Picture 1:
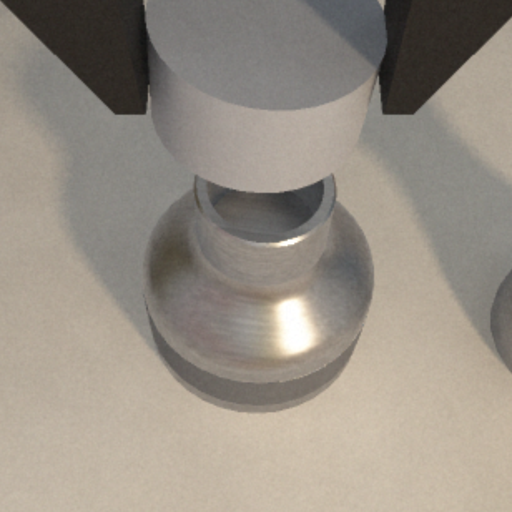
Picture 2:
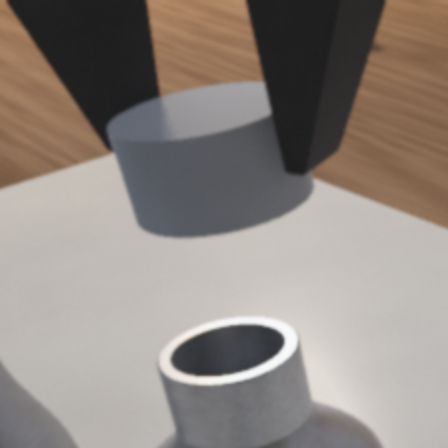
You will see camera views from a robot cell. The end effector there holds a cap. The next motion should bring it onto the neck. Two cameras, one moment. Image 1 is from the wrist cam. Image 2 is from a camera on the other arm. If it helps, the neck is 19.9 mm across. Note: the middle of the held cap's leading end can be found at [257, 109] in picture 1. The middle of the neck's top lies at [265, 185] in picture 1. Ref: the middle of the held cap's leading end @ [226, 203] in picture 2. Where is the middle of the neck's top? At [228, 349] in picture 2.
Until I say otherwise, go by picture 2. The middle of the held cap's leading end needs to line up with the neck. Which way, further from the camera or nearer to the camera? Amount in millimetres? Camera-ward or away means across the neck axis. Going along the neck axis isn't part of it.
2.5 mm nearer

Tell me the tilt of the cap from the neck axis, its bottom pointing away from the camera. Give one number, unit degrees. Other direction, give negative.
-1.7

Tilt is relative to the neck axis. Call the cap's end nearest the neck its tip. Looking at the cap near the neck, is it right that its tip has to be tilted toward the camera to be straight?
No

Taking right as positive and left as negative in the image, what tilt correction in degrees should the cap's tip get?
-2.2°

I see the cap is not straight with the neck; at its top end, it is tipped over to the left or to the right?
It is tipped to the left.
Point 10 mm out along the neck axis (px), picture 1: [269, 135]
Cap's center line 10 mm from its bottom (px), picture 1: [265, 37]
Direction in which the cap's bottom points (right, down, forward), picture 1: [-0.10, 0.45, 0.89]
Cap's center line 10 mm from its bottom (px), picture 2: [206, 128]
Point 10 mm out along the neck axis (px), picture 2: [211, 283]
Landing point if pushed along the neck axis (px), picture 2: [257, 335]
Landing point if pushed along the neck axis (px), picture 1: [251, 212]

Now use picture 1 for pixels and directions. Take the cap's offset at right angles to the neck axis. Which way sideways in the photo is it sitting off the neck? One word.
left
